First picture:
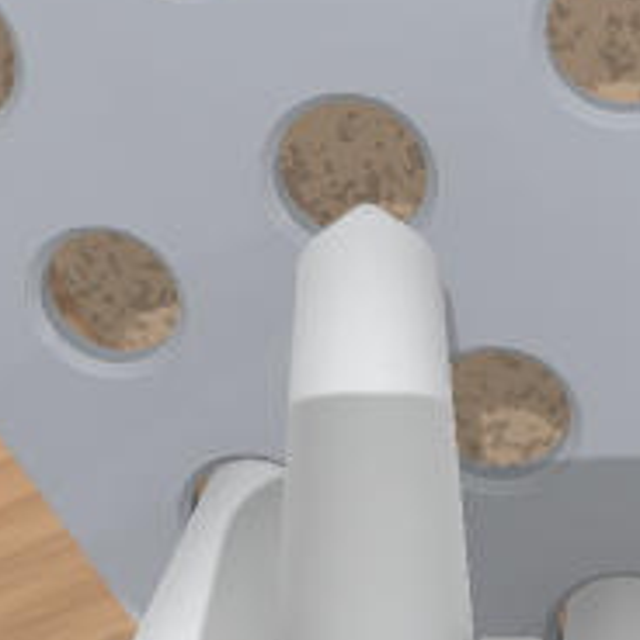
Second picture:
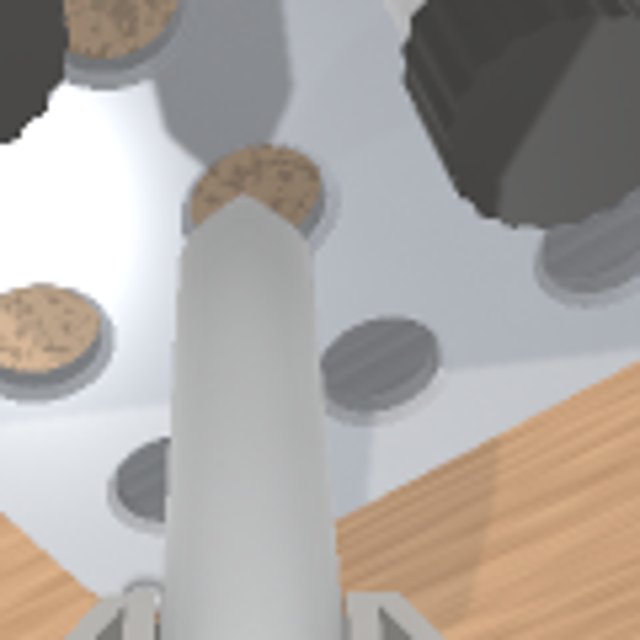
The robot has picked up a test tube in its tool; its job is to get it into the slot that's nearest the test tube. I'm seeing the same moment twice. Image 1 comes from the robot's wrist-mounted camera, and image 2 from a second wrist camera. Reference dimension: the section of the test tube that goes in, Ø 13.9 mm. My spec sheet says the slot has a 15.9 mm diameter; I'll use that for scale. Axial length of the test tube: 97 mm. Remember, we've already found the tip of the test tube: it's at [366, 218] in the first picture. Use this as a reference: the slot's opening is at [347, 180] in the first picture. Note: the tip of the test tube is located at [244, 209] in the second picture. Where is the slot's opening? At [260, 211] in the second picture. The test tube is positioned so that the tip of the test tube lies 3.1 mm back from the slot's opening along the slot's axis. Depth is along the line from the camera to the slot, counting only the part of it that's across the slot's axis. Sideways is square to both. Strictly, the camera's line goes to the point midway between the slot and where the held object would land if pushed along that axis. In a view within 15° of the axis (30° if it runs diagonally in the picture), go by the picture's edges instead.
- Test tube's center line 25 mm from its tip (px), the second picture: [246, 333]
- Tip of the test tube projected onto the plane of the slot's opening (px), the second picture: [239, 193]
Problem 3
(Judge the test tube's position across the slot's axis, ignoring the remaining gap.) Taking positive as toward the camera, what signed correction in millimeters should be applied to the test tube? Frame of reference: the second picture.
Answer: -3.3 mm
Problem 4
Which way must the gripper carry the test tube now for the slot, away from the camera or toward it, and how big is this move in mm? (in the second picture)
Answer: Away from the camera, 3.3 mm.
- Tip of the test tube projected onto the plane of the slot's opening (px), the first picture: [371, 206]
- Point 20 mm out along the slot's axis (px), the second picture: [297, 320]
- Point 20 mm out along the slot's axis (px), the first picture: [309, 259]
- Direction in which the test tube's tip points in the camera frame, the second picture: [0.04, -0.58, 0.82]
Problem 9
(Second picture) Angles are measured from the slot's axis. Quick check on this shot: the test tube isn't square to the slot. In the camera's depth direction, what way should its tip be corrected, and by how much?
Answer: Toward the camera, 8.7°
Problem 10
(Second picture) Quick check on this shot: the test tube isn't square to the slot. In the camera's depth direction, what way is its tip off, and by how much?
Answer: Away from the camera, 8.7°
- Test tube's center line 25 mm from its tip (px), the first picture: [369, 355]
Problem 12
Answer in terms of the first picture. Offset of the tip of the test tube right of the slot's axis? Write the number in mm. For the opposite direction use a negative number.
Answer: 3.4
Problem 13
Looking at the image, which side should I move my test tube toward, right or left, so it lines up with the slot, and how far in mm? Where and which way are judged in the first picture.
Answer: Left, 3.4 mm
